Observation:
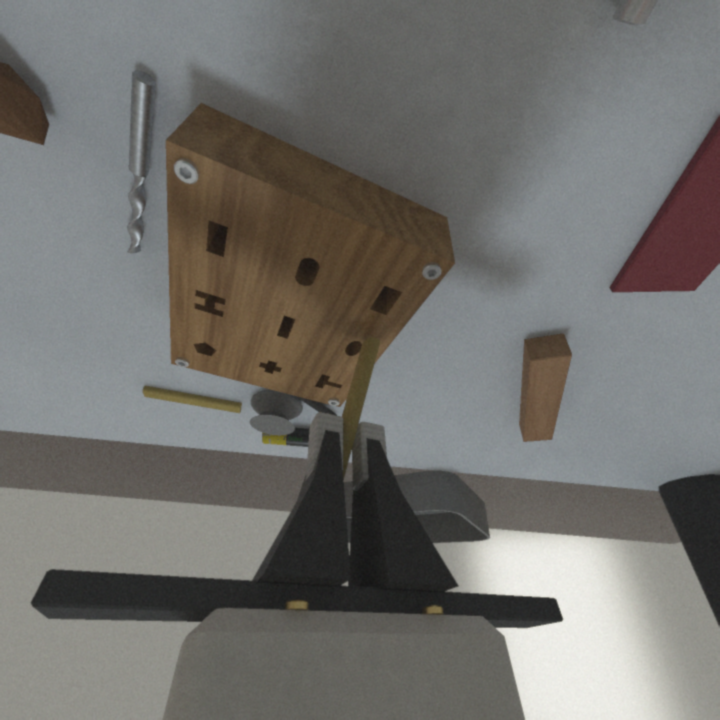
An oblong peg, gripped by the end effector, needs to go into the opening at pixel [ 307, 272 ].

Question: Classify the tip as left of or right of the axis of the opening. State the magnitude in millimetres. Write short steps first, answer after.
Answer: Tip at [371, 342], opening at [307, 272]
Gap along the axis ≈ 4.2 mm
Pushed straight in, it lands at [371, 334]
Its miss has a component of 71.1 px right
Scale that way ≈ 2.66 px/mm
Offset = 71.1 / 2.66 = 26.7 mm
So: 26.7 mm right
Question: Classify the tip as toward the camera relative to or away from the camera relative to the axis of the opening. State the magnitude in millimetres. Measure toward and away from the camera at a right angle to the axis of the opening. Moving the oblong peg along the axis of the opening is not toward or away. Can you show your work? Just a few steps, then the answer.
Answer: Tip at [371, 342], opening at [307, 272]
Gap along the axis ≈ 4.2 mm
Pushed straight in, it lands at [371, 334]
Its miss has a component of 52.7 px away from the camera
Scale that way ≈ 1.92 px/mm
Offset = 52.7 / 1.92 = 27.4 mm
So: 27.4 mm away
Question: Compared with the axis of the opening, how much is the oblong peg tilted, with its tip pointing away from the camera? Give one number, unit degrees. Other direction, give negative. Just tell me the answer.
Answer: -17
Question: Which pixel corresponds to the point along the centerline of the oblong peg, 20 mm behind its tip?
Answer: [358, 388]
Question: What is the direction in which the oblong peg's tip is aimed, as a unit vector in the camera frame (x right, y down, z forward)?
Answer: [0.26, -0.90, 0.36]
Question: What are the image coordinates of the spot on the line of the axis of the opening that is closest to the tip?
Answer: [305, 280]
